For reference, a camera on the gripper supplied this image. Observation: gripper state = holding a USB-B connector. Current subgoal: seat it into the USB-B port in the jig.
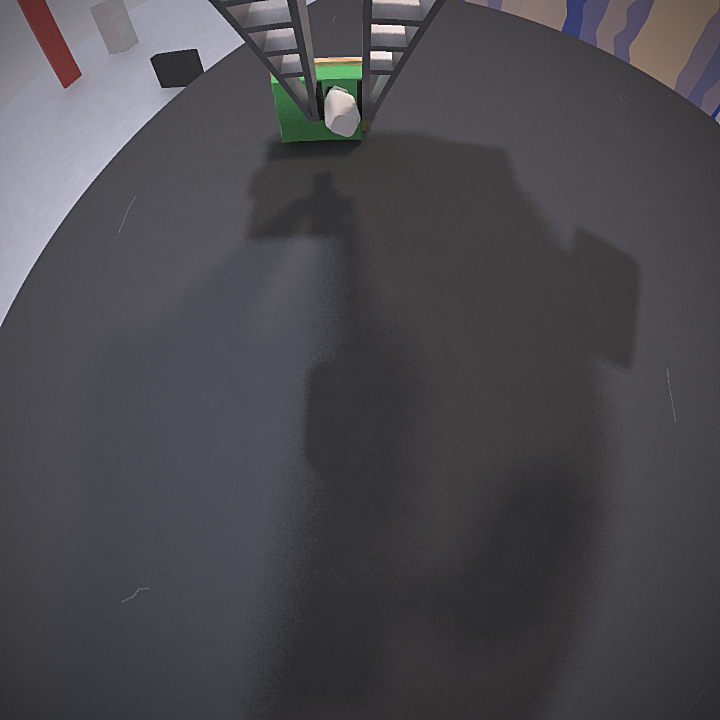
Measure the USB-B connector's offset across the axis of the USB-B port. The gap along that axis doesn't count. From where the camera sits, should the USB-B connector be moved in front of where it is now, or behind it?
behind
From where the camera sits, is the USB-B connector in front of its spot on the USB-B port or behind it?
in front
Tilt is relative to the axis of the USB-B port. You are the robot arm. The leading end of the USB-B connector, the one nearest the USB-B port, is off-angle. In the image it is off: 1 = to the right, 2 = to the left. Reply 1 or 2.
2
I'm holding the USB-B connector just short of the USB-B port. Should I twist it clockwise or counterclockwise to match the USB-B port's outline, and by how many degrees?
Counterclockwise, 27 degrees.
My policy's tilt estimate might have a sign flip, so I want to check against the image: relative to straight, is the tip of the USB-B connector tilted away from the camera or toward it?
The tip is tilted away from the camera.
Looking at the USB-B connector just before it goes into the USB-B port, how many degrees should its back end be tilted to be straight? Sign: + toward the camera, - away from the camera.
-13°
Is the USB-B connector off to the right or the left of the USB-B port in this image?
The right
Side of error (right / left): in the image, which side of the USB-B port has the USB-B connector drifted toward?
Right
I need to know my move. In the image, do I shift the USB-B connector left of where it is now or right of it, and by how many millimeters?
Left of it, 1.3 mm
